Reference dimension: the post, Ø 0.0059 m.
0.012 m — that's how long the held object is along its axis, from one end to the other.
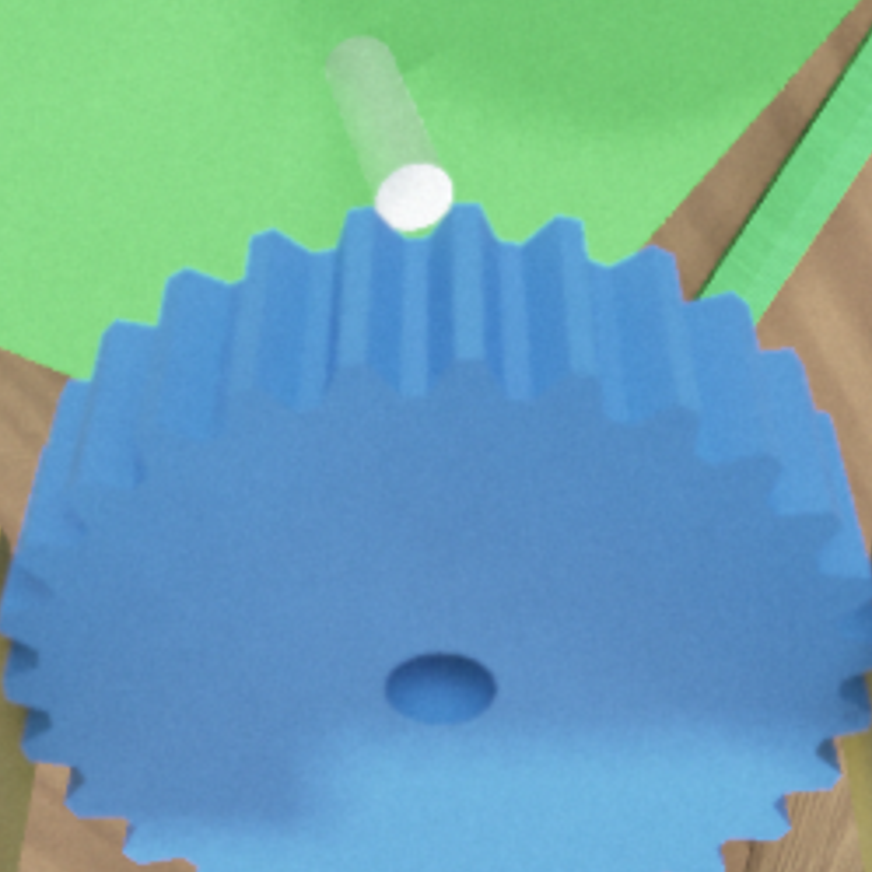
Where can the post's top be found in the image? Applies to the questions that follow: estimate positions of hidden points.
x=414, y=197
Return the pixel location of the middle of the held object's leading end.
x=440, y=521
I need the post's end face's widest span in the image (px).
78 px
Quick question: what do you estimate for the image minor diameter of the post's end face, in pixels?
61 px
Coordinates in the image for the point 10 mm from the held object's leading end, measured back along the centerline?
x=440, y=656
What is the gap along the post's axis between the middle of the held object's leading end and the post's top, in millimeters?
30.6 mm
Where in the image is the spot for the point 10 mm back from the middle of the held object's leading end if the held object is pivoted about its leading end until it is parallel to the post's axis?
x=485, y=648
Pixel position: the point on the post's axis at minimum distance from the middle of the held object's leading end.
x=534, y=480
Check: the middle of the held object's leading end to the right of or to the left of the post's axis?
Left
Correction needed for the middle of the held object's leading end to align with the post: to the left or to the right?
Right
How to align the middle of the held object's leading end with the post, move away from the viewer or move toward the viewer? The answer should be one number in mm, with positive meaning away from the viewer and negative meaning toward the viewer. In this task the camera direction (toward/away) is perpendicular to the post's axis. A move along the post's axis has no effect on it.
-0.2
